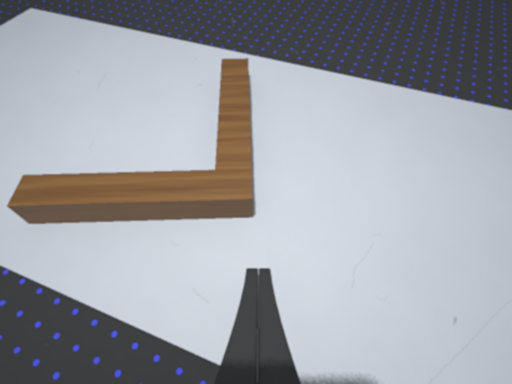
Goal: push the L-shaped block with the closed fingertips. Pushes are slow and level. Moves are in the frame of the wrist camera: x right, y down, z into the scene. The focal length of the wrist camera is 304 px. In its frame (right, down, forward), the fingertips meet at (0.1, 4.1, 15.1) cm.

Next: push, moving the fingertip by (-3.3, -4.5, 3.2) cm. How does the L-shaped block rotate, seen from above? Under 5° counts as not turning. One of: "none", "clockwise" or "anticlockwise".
none

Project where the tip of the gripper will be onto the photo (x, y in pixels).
(202, 185)

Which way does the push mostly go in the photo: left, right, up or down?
up

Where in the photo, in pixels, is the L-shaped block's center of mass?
(188, 155)
